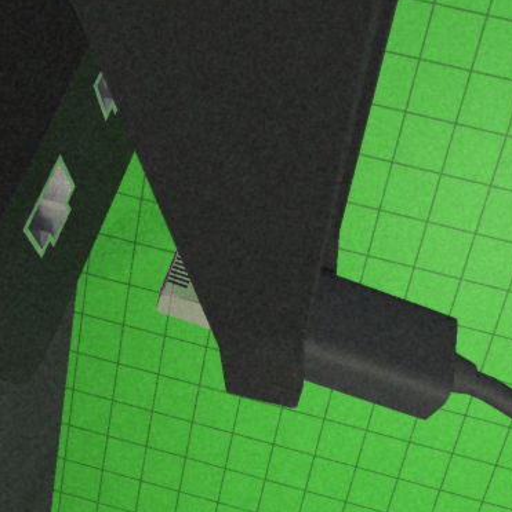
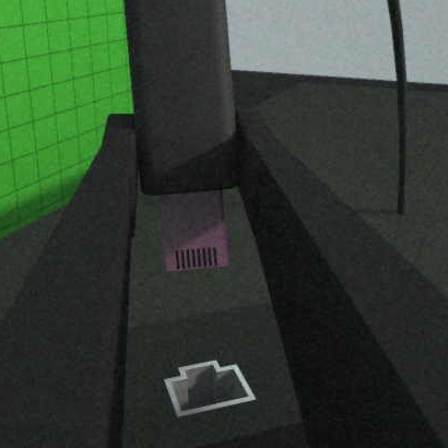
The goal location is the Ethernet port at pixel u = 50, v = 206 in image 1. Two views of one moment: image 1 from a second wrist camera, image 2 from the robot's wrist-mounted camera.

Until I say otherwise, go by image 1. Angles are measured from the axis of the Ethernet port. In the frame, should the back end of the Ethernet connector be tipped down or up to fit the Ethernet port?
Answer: up
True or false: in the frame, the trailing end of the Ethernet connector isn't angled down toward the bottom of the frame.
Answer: False
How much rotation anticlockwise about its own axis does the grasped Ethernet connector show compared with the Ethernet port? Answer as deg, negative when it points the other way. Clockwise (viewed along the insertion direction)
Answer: -13
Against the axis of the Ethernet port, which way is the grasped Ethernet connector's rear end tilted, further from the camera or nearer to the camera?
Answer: further
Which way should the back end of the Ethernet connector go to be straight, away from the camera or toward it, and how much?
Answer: Toward the camera, 11 degrees.
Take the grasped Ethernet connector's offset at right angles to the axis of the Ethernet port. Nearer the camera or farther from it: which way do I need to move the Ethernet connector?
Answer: Nearer the camera.
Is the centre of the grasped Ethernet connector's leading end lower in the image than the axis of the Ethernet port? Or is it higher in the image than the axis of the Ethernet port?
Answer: lower
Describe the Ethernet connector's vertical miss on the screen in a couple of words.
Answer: Too far down
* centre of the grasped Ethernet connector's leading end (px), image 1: (168, 274)
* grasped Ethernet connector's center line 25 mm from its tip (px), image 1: (303, 321)
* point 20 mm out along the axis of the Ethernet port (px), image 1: (169, 237)
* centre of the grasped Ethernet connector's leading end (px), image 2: (196, 264)
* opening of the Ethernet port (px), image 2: (208, 389)
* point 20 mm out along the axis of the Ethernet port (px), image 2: (207, 291)
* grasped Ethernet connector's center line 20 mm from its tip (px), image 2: (187, 160)
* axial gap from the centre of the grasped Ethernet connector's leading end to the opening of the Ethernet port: 1.9 cm
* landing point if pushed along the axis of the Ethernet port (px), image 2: (198, 348)
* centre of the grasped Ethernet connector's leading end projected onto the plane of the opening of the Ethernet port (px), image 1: (65, 247)
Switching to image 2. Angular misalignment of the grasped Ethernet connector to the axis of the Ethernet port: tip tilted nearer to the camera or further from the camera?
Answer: nearer
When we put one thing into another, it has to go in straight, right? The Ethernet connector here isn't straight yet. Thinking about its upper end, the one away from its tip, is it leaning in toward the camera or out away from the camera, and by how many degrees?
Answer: Out away from the camera, 12 degrees.
